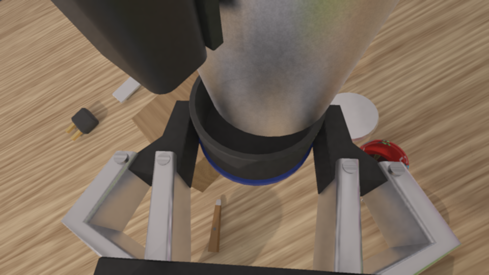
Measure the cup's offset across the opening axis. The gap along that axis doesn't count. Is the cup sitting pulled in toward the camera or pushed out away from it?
Pulled in toward the camera, 3.0 mm.
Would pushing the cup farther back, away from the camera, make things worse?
No
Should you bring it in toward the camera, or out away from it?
Out away from it
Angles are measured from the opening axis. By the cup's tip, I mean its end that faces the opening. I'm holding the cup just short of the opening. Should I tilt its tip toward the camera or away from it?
Away from the camera.
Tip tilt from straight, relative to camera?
3° toward the camera.
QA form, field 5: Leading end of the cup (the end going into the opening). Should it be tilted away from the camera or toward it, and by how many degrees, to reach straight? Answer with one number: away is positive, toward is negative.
3°
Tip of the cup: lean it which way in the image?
Left
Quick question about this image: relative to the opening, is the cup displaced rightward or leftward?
It's displaced rightward.
